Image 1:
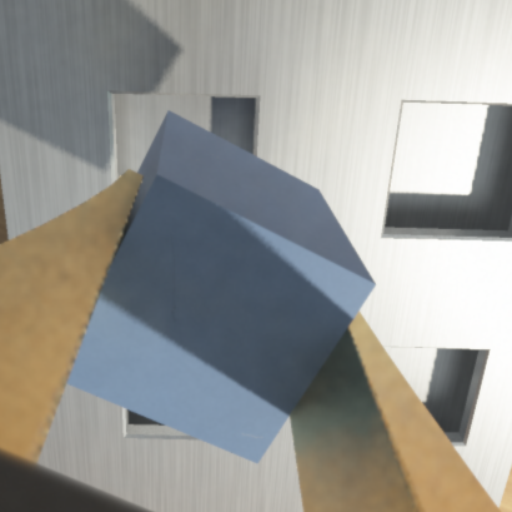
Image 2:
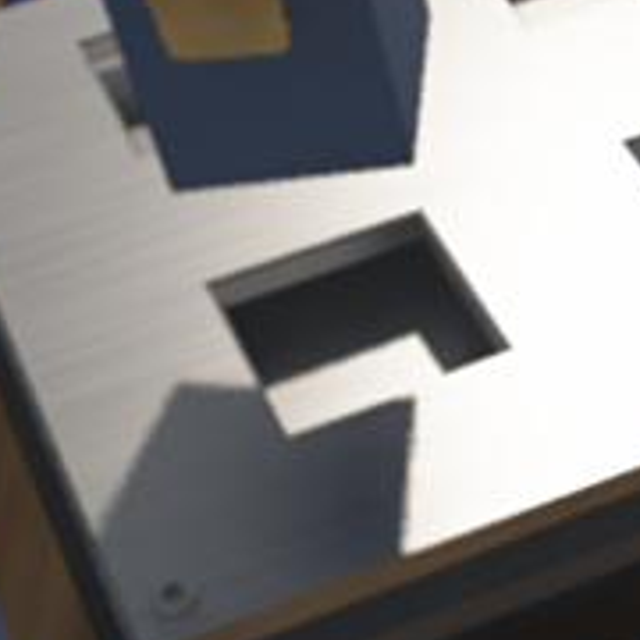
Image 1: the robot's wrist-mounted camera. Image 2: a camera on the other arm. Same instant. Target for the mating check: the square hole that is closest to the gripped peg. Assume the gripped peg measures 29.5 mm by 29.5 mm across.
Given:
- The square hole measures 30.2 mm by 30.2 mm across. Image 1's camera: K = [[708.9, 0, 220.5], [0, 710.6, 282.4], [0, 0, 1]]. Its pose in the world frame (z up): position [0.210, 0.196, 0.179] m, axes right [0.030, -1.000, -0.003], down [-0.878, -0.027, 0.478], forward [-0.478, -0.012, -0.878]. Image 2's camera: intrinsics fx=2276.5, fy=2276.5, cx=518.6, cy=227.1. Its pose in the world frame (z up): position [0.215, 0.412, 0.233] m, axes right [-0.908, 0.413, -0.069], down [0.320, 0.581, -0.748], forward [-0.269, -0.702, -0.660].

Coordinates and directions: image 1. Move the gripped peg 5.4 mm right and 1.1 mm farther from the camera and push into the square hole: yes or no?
No. That move goes the wrong way. Tilt the gripped peg's back end 6° farther from the camera, pivoting on its leading end. Roll it 26° counterclockwise, as seen from its back end. Shift the gripped peg 5.4 mm left and 1.1 mm farther from the camera. Then slide it straight in.
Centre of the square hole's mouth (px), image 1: x=183, y=166
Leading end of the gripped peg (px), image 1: x=205, y=223
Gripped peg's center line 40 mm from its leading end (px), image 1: x=211, y=324
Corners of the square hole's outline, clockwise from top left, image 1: x=111, y=94, x=256, y=98, x=249, y=231, x=116, y=228
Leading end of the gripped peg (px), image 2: x=305, y=101
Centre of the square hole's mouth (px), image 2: x=356, y=315
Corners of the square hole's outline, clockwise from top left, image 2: x=209, y=283, x=419, y=211, x=510, y=348, x=287, y=430
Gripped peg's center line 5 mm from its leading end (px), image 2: x=296, y=69
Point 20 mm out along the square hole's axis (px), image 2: x=338, y=198
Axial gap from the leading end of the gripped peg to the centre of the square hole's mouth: 31.7 mm
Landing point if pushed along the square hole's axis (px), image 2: x=337, y=291
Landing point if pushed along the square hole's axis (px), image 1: x=208, y=164
